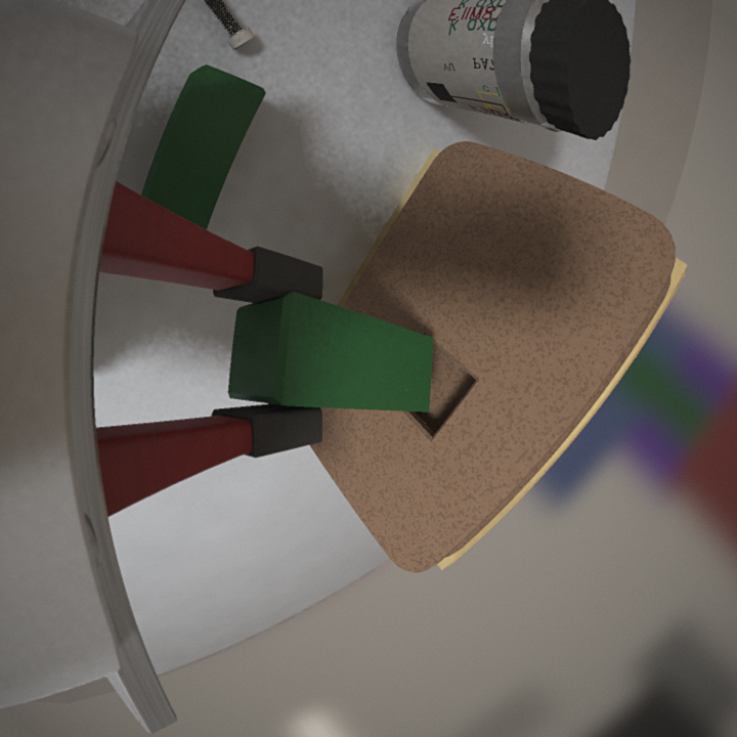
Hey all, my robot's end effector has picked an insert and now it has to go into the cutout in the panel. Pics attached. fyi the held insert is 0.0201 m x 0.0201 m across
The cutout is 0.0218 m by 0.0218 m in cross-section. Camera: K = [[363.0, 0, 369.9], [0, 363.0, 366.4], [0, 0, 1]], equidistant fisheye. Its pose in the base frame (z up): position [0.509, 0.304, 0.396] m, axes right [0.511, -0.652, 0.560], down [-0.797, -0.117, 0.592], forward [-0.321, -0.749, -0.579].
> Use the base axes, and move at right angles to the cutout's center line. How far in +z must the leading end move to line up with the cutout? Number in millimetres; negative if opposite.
4
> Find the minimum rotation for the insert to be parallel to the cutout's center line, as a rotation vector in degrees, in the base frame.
[0, 0, 0]
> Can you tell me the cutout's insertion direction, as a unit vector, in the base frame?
[0.00, -1.00, 0.00]
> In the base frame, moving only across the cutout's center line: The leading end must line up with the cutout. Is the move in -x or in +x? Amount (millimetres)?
0 mm
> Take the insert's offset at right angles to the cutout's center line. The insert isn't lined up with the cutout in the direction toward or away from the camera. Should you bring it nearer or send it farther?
Nearer
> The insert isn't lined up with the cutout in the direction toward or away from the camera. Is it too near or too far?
Too far
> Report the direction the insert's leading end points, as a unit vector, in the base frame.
[0.00, -1.00, 0.00]
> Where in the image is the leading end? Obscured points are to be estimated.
[403, 375]
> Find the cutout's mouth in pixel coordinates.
[428, 385]
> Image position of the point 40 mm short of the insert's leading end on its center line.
[292, 355]
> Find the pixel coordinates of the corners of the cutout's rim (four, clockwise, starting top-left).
[424, 336], [474, 379], [430, 437], [387, 391]
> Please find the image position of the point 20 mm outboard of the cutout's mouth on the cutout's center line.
[387, 380]
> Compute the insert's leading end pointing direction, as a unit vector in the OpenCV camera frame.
[0.65, 0.12, 0.75]
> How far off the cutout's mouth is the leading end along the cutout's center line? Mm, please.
8 mm
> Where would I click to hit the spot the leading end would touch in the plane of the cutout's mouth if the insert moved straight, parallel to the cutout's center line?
[418, 377]
